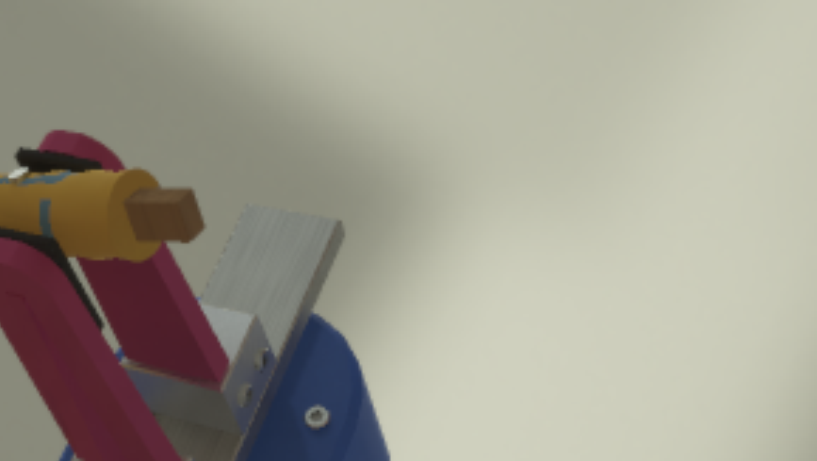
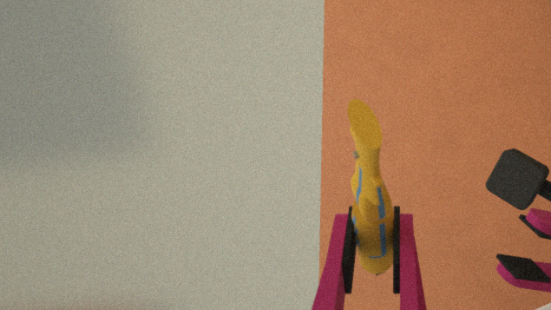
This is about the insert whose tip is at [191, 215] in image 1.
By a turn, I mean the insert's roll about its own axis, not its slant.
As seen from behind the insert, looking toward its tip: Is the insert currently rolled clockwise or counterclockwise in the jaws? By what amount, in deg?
counterclockwise, 22°
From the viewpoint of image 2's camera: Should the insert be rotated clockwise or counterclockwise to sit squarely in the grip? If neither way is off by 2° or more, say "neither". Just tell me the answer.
clockwise
